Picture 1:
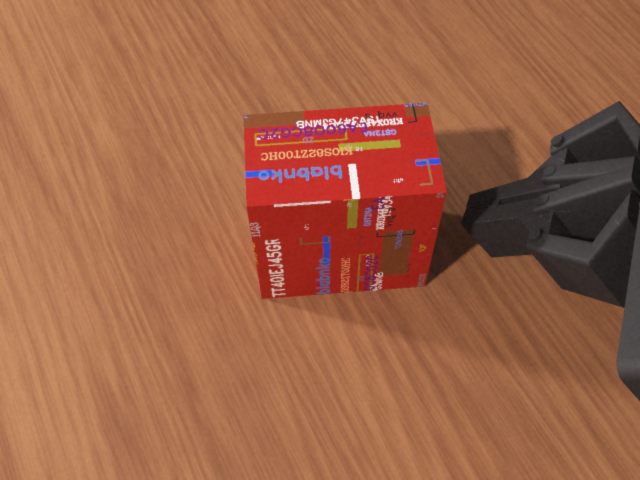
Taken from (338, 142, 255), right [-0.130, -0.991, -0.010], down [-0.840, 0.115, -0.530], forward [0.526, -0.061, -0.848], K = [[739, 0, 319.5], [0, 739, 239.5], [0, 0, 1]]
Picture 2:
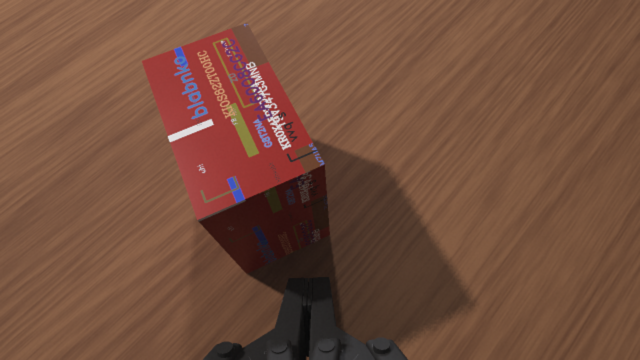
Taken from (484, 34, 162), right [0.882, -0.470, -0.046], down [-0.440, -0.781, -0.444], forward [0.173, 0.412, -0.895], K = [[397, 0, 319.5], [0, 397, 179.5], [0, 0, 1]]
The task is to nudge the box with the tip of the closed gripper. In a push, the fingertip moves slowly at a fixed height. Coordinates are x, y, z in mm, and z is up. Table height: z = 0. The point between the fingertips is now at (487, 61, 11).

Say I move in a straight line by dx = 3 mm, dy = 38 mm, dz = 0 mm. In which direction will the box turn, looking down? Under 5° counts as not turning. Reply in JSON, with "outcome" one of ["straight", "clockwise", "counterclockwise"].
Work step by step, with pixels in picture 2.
The push goes from (310, 303) to (274, 214).
In picture 2, it goes mostly up.
The center of mass is at (246, 158). Projected to the push's height, it's at (256, 181).
The push's line passes through the center of mass.
Pushing up, through the center of mass, slides it with almost no turn.
Answer: {"outcome": "straight"}

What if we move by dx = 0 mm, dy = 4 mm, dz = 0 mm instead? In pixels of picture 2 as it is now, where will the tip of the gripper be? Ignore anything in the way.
(305, 293)

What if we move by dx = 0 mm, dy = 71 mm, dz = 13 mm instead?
(229, 141)

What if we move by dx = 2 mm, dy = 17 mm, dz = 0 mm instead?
(293, 260)

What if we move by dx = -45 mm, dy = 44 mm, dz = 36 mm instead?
(112, 227)

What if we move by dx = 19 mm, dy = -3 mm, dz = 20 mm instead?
(361, 271)
